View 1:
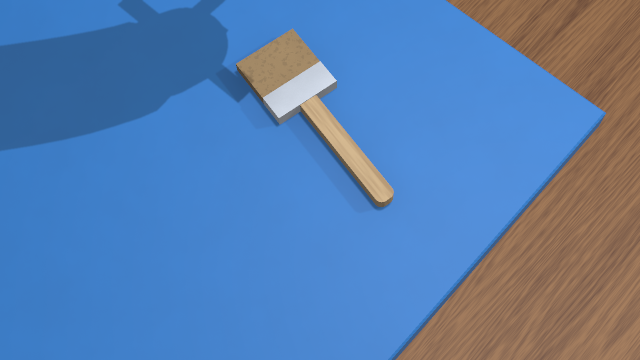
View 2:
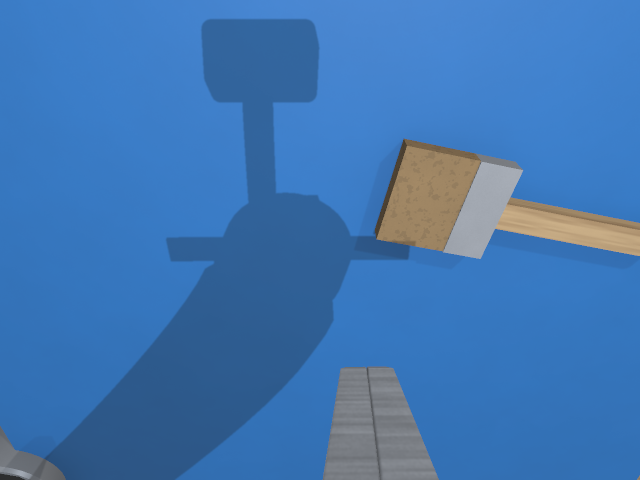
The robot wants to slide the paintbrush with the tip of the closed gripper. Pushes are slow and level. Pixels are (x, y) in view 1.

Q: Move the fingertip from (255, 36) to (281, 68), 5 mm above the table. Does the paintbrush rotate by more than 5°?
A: No
